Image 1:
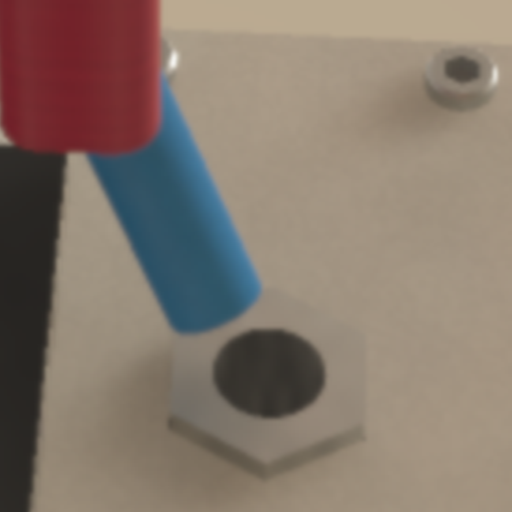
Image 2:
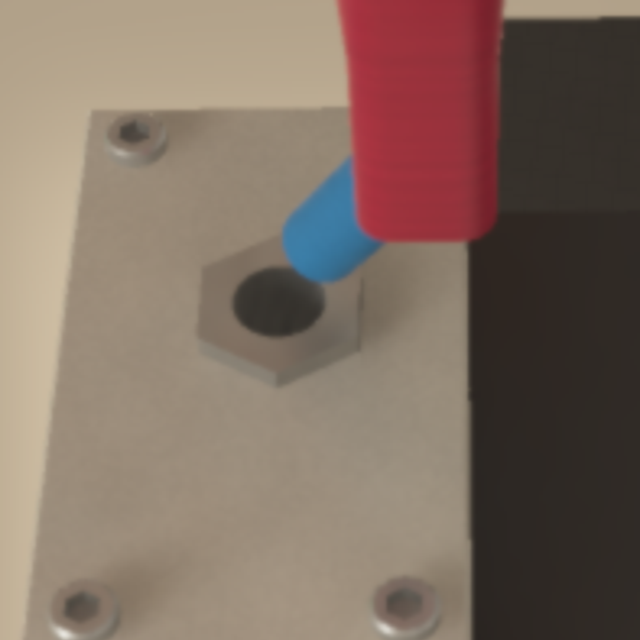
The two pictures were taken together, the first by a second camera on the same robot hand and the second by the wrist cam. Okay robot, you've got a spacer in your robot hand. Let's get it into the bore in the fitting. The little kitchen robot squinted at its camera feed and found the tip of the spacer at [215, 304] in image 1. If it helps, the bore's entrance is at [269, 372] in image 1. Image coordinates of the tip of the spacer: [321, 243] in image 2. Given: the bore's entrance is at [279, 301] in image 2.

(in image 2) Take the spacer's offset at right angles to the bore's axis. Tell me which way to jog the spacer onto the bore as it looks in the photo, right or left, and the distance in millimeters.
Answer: Left, 4 millimeters
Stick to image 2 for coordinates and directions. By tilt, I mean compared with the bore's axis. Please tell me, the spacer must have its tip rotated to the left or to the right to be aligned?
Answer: To the right.
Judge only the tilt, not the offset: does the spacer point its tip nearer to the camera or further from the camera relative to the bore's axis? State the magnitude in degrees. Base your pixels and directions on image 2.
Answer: 24 deg further
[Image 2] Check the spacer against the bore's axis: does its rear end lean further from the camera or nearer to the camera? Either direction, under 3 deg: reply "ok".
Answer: Nearer
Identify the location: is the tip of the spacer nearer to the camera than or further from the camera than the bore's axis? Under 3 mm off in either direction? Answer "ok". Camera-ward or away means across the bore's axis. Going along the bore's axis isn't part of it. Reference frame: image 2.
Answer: ok
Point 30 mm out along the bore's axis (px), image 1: [292, 96]
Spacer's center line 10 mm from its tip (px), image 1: [161, 191]
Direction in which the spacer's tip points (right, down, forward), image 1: [0.41, 0.77, 0.50]
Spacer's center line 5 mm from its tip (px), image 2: [342, 223]
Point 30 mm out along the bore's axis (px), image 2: [249, 55]
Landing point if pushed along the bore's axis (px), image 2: [326, 301]
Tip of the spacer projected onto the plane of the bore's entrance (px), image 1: [211, 369]
